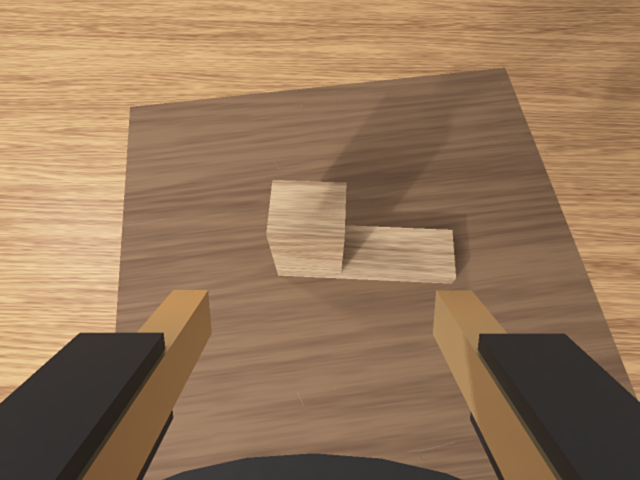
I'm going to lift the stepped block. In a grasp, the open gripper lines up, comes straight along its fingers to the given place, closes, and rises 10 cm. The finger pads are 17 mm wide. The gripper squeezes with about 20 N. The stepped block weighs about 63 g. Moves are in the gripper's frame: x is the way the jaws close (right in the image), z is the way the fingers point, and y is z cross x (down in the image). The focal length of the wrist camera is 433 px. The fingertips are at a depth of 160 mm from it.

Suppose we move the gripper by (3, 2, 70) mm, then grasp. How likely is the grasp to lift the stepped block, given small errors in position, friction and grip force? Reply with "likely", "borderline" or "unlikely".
borderline

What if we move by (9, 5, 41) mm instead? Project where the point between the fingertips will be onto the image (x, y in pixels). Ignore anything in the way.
(341, 282)

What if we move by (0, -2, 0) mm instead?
(321, 305)
